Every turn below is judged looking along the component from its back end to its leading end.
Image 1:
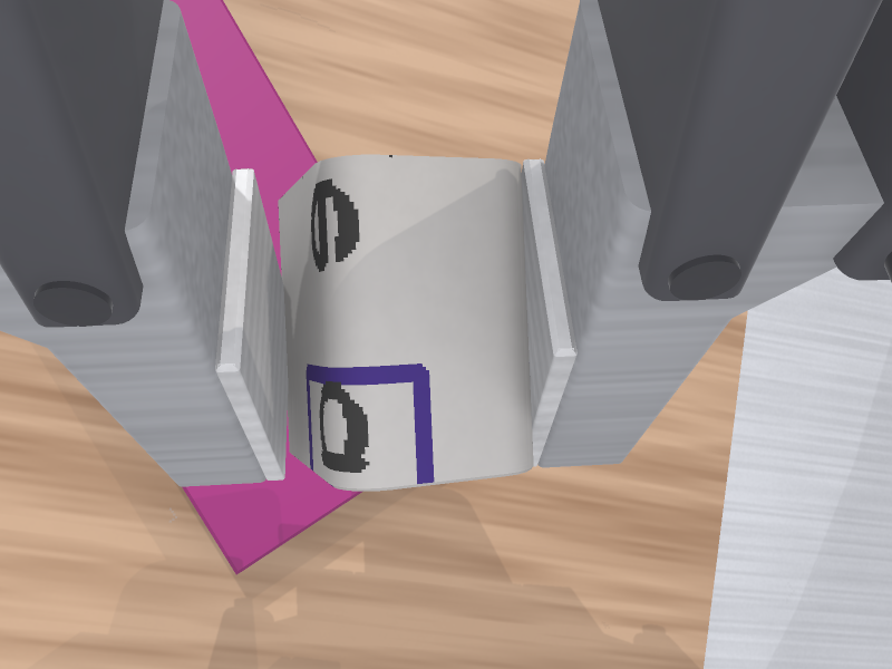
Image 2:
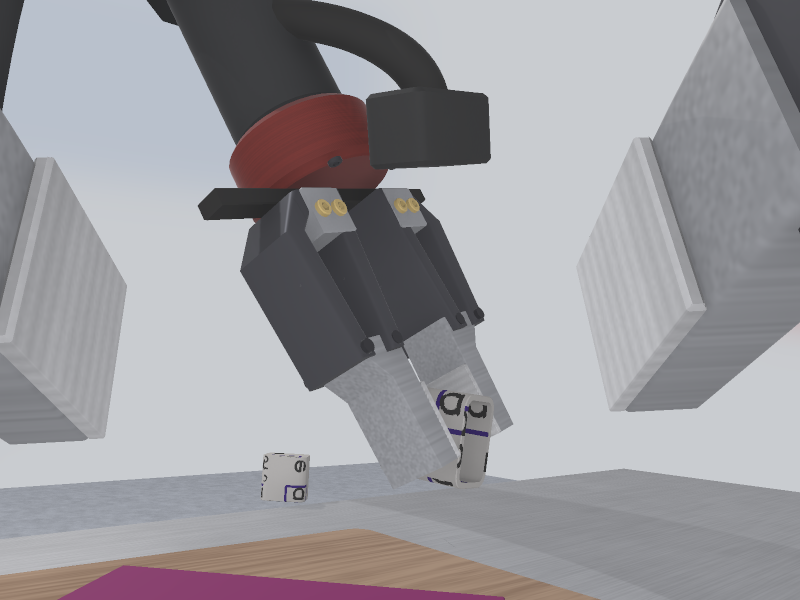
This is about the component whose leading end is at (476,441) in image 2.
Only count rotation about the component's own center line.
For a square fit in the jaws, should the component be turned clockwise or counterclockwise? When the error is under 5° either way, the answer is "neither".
clockwise
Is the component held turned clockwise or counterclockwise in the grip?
counterclockwise
